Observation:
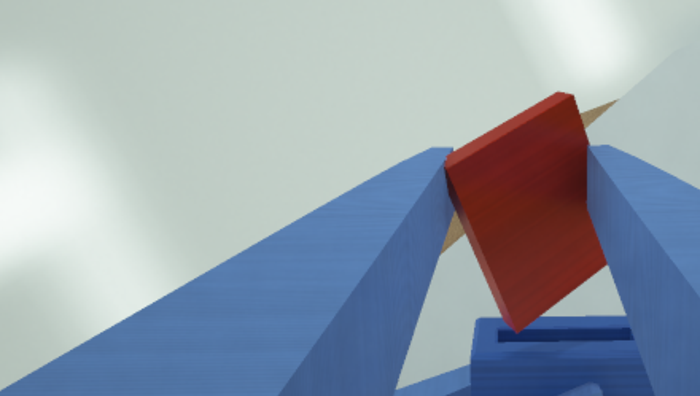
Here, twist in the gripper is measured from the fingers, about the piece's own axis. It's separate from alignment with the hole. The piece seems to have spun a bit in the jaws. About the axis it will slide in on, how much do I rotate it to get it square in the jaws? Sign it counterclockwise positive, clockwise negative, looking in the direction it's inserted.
-33°
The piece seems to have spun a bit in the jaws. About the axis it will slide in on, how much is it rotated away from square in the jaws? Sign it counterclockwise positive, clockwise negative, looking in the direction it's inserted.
33°
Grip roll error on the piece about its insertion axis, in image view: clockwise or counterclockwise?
counterclockwise
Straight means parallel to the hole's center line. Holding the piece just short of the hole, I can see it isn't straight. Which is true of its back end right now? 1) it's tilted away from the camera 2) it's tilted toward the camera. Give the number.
2
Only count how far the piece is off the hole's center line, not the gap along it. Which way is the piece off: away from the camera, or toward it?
toward
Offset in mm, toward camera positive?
4.9 mm
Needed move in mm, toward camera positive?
-4.9 mm
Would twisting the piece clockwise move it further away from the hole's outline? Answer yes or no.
No
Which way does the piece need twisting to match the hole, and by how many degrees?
Clockwise, 31°
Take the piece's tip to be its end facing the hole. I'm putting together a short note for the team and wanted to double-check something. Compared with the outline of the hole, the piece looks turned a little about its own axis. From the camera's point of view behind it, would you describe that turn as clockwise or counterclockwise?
Counterclockwise
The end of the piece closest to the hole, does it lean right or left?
It leans right.
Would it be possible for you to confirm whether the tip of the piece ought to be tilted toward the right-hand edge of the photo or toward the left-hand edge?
It ought to be tilted toward the left-hand edge.
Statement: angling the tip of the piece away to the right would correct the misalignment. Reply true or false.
false
